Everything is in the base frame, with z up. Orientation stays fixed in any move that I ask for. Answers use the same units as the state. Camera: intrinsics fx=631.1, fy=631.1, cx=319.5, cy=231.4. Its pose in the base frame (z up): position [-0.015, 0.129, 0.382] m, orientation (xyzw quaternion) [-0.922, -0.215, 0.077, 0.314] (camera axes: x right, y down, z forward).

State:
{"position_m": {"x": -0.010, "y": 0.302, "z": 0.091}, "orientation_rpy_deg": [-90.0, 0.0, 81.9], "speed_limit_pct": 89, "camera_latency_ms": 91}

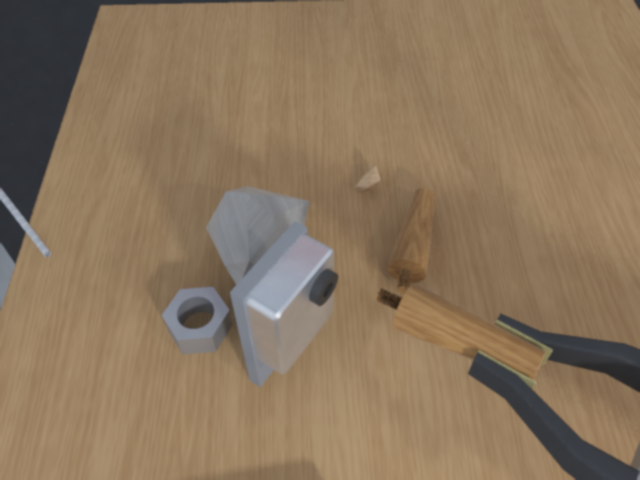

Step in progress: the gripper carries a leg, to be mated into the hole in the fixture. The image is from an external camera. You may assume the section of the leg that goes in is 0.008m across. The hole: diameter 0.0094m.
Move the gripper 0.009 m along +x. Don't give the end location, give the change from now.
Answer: {"x": 0.009, "y": 0.000, "z": 0.000}
